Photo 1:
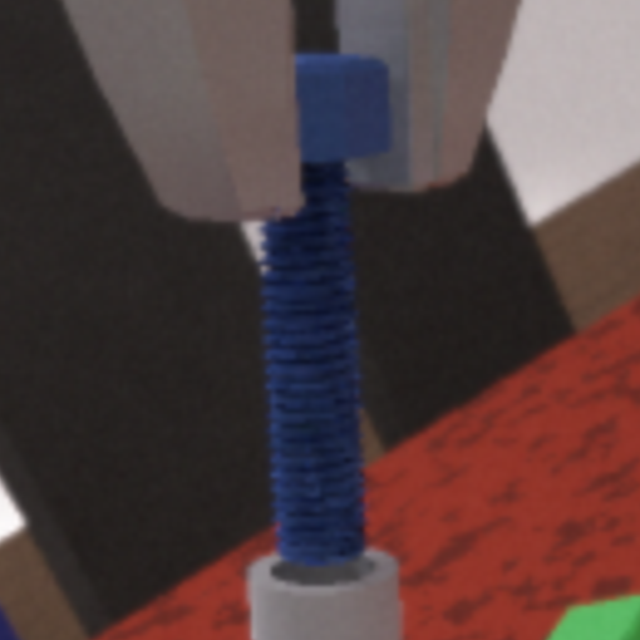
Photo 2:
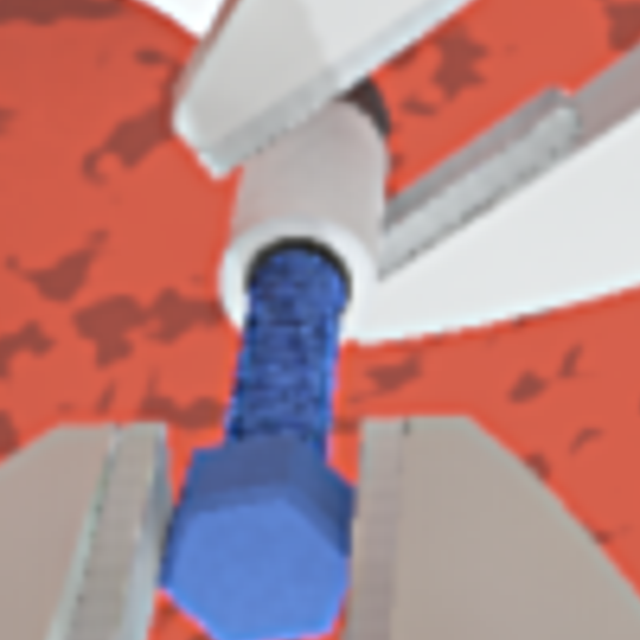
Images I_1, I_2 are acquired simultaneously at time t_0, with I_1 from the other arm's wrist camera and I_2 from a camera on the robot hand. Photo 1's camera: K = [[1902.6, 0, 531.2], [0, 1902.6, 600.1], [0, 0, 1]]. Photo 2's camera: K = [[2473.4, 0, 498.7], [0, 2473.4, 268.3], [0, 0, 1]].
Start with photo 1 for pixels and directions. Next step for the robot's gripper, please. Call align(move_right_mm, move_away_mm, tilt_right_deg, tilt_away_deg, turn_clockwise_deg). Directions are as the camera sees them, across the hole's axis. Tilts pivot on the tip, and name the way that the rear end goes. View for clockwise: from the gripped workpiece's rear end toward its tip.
align(0.0, 0.0, 0, 0, 0)
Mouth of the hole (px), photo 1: (323, 568)
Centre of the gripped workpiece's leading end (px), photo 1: (322, 552)
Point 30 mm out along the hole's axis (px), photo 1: (298, 88)
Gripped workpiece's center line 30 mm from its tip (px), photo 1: (297, 69)
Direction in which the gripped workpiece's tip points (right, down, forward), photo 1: [0.01, 0.94, 0.33]
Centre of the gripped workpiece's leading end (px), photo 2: (297, 293)
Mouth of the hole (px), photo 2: (298, 285)
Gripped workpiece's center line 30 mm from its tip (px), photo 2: (257, 567)
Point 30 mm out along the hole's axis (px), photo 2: (259, 554)
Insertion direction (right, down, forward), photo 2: [-0.01, -0.45, 0.89]
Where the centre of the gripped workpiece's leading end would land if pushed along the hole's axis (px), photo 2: (298, 285)
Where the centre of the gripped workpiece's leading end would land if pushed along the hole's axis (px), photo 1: (323, 568)
